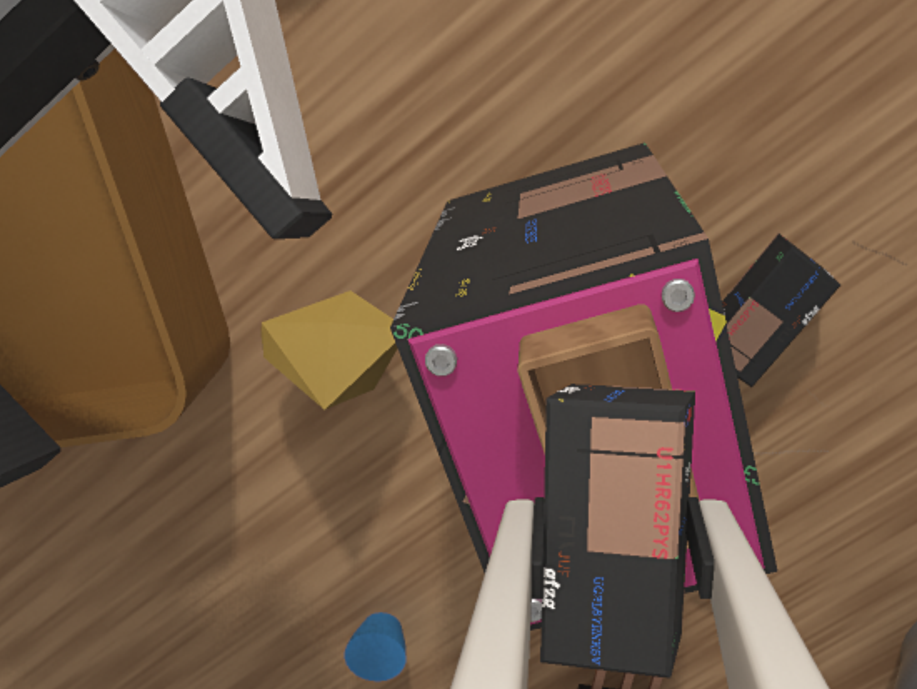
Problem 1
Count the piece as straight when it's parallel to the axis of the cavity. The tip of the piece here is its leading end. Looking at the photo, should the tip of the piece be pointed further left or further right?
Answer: It should be pointed further left.

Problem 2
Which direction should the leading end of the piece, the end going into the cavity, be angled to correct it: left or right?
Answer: left

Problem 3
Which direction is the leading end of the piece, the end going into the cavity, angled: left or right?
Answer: right

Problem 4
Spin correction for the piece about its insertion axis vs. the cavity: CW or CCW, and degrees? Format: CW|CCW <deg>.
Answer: CCW 15.7

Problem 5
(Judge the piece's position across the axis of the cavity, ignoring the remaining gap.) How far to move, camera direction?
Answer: 1 mm away from the camera.

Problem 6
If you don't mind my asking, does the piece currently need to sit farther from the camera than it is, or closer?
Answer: farther

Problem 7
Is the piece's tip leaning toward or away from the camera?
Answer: It's leaning away from the camera.

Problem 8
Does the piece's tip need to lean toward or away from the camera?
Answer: It needs to lean toward the camera.

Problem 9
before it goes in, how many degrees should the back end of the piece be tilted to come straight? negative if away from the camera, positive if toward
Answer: -17.7°
